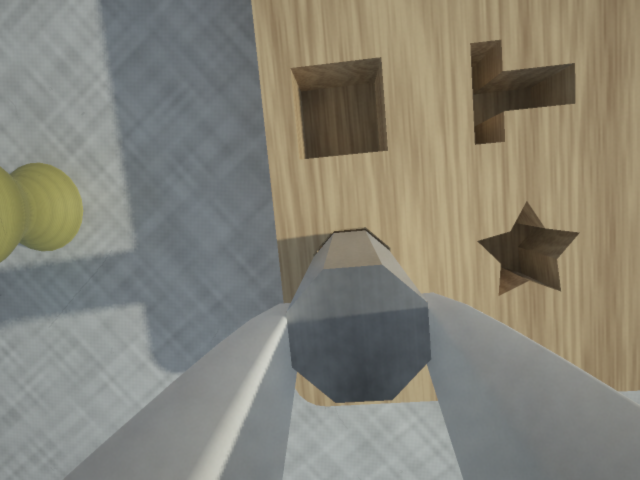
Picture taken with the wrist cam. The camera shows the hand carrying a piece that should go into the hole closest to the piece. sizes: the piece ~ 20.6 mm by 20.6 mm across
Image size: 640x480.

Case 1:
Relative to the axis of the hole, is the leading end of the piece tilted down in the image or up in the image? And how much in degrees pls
0°

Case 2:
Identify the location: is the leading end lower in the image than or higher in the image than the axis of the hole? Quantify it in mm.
0 mm

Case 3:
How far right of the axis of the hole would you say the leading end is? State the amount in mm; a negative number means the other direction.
0
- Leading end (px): (352, 269)
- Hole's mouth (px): (352, 266)
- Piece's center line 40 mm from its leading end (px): (356, 315)
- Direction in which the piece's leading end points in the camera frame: [0.07, -0.12, 0.99]
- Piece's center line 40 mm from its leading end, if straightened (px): (356, 315)
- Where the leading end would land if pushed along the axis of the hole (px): (352, 266)
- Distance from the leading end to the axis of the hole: 0 mm
